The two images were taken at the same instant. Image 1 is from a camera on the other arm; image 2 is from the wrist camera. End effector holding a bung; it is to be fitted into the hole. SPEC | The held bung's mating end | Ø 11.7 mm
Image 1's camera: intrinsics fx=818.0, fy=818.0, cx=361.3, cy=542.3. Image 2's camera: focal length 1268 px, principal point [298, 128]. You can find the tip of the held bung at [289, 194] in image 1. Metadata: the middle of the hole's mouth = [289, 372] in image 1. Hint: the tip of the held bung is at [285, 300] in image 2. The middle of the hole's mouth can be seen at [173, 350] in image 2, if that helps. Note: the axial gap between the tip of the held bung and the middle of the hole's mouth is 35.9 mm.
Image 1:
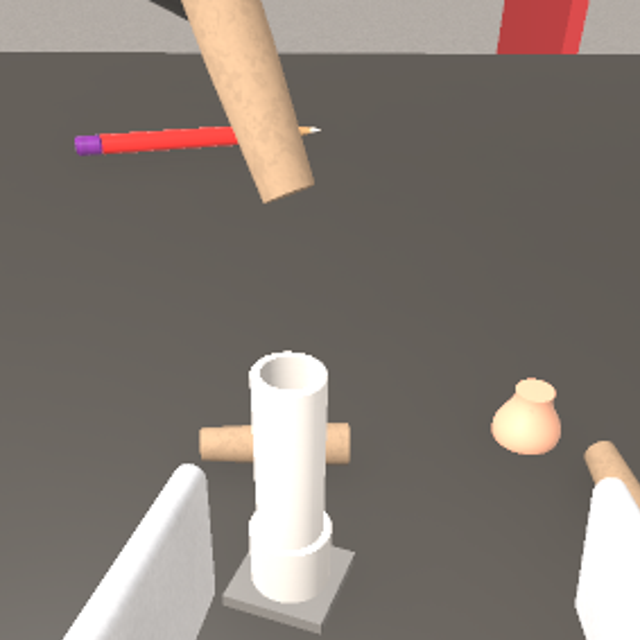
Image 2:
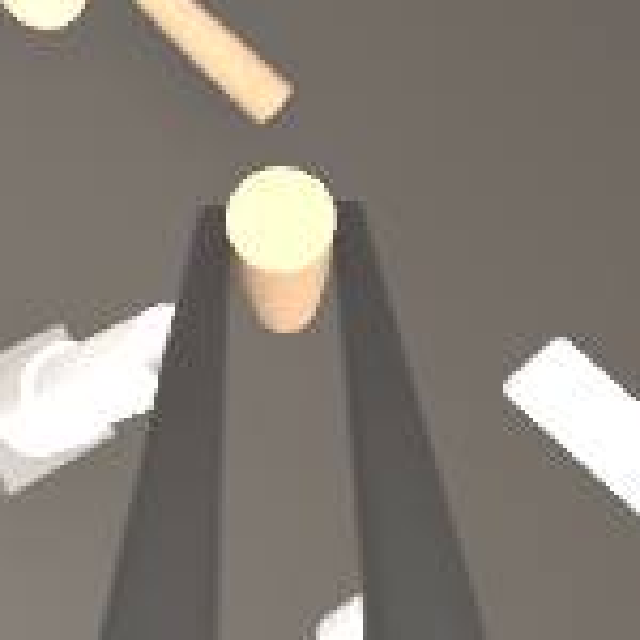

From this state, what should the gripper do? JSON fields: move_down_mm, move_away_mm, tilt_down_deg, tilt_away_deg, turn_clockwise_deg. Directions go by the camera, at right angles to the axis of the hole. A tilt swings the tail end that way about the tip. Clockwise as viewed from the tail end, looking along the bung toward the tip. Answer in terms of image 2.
{"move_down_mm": 0.7, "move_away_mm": 0.0, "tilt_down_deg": 12, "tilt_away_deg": 31, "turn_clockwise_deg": 0}
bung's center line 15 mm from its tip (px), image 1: [256, 101]
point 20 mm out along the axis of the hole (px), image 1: [288, 281]
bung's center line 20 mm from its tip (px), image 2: [283, 267]
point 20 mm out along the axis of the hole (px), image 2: [232, 326]
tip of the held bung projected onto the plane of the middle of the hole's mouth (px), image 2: [171, 346]
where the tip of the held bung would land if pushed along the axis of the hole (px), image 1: [290, 370]
